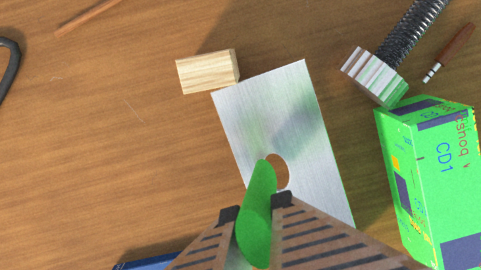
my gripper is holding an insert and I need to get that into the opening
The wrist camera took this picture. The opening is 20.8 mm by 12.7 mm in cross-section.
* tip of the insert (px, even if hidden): (265, 175)
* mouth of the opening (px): (276, 172)
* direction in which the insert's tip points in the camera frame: [0.04, -0.19, 0.98]
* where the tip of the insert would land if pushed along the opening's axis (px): (265, 170)
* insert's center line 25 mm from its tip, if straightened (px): (268, 192)
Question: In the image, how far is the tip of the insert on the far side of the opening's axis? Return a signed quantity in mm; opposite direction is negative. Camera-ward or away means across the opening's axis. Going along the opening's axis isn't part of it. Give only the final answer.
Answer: -2
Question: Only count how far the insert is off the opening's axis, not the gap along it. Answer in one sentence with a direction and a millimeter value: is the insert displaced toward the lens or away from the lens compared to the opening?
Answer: It is displaced 2 mm toward the lens.
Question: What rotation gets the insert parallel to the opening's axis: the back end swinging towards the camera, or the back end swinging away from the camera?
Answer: away
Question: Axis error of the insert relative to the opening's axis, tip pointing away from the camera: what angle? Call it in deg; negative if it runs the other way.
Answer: +7
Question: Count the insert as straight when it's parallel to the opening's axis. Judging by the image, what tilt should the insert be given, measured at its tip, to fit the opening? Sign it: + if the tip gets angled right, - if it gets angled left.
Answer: -3°
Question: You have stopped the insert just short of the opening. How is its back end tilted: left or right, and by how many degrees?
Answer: Left, 3°
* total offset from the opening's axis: 6 mm
